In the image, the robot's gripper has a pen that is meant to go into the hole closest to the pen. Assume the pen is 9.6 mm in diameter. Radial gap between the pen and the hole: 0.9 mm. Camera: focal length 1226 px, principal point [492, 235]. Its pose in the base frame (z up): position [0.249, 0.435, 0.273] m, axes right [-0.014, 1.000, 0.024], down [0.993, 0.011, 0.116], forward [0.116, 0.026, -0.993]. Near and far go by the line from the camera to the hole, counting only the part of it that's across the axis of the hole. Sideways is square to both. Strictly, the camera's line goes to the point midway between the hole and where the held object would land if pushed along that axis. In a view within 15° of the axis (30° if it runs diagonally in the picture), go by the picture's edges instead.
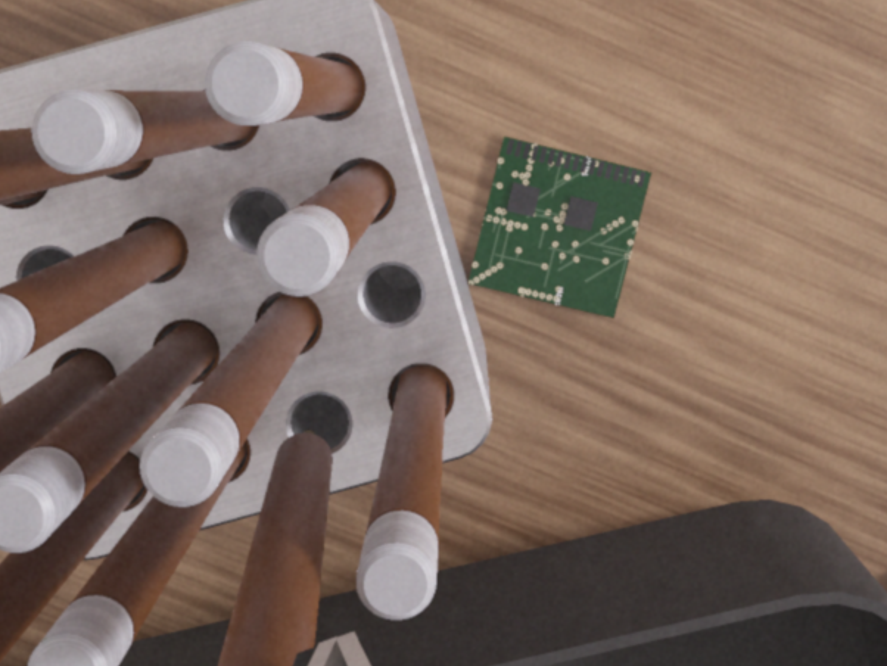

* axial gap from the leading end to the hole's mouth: 12 mm

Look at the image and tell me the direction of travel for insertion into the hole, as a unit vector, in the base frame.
[0.00, 0.00, -1.00]
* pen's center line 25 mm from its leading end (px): [302, 469]

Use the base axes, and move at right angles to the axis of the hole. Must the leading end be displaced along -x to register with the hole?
no

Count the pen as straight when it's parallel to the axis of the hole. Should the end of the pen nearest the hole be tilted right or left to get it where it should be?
right
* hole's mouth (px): [319, 424]

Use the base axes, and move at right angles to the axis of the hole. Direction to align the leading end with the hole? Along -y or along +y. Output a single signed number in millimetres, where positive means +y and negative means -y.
0

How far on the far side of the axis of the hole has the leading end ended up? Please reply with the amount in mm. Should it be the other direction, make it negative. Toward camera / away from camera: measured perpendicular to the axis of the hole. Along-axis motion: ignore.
-2

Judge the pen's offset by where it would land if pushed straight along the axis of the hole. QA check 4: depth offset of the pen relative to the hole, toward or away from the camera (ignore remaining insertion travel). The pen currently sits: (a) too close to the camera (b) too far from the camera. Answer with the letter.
a

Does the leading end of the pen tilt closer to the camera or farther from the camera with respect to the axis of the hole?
farther

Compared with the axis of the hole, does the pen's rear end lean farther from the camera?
no
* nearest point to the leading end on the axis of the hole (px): [311, 441]
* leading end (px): [309, 431]
